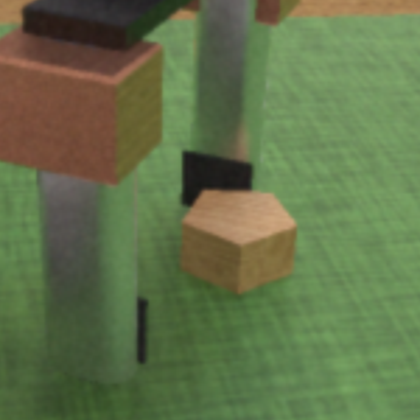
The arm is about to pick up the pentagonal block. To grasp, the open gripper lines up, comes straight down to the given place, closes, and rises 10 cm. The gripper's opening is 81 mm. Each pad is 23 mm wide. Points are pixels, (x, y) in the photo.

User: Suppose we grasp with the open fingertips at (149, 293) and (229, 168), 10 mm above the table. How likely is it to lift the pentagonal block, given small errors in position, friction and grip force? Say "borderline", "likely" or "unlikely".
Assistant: likely
